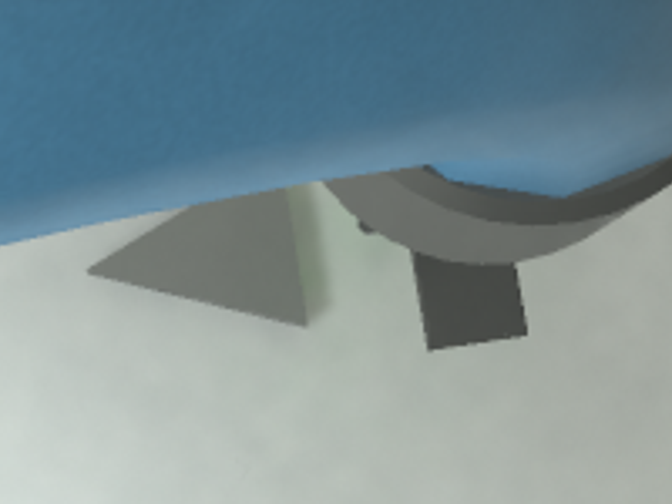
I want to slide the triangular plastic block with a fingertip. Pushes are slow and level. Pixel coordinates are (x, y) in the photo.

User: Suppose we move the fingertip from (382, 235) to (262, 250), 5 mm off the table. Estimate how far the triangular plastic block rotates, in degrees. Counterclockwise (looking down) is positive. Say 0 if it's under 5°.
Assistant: 0

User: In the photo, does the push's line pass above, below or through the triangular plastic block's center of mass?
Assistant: Through it

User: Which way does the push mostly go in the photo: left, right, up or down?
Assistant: left
